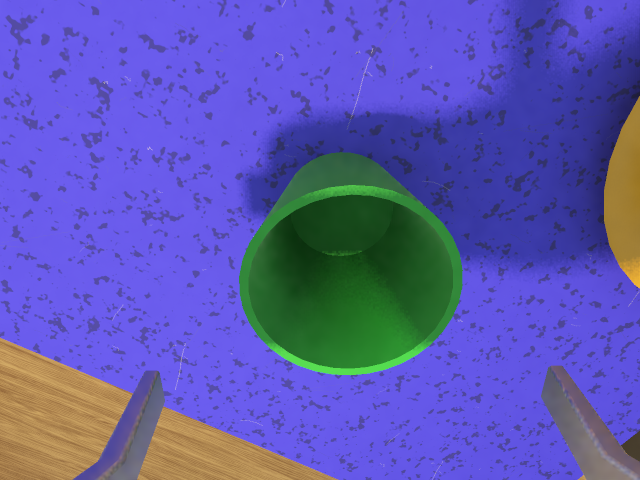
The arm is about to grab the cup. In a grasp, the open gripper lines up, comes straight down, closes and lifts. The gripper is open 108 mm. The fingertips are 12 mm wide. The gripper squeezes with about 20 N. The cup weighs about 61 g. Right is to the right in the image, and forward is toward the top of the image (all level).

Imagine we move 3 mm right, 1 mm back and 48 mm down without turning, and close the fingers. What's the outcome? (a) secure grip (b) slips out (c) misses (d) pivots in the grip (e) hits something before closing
c

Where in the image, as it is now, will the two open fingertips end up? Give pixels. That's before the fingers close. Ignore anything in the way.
[205, 294] and [498, 291]

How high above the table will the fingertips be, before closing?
78 mm
